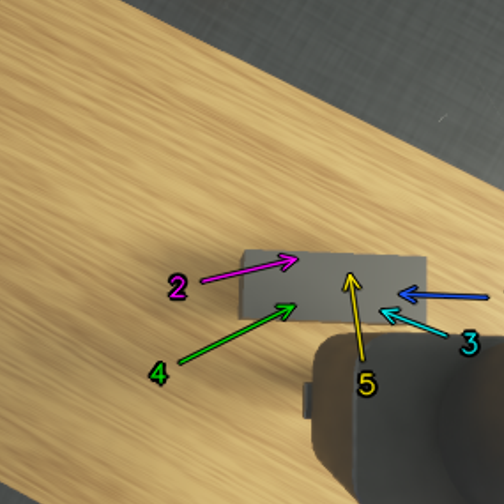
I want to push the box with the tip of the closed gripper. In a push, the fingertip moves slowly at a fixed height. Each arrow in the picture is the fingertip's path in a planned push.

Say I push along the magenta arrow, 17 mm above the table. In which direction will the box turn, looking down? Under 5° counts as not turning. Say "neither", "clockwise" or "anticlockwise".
clockwise
